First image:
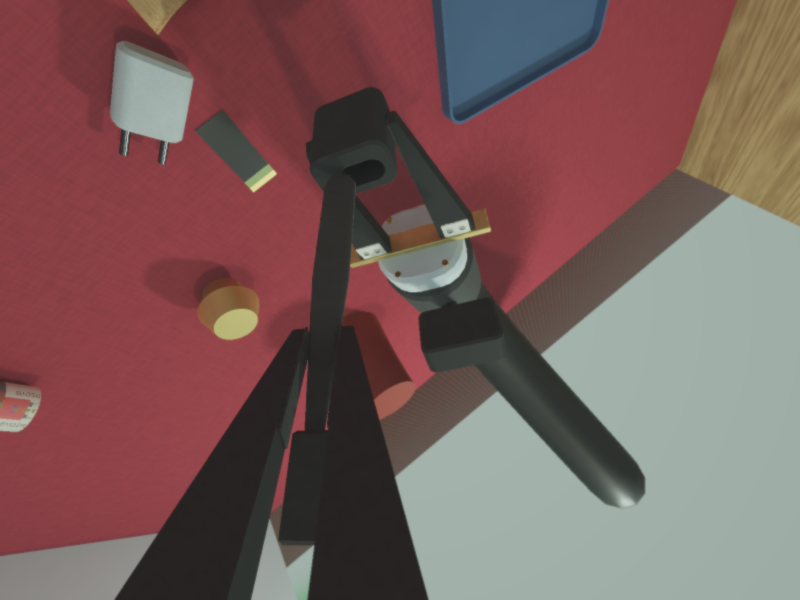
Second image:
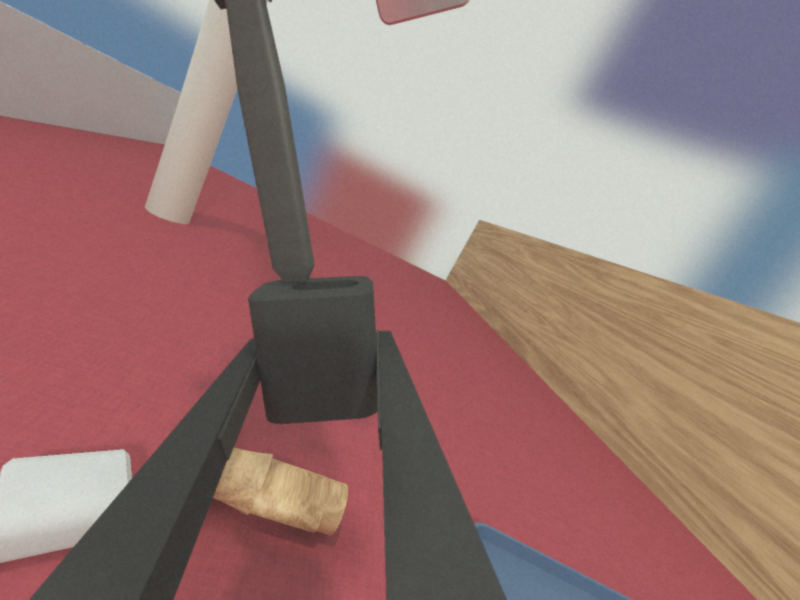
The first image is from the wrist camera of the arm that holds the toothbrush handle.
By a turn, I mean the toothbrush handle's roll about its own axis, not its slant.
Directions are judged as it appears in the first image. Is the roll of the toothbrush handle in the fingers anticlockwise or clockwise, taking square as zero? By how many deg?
3.1 deg anticlockwise
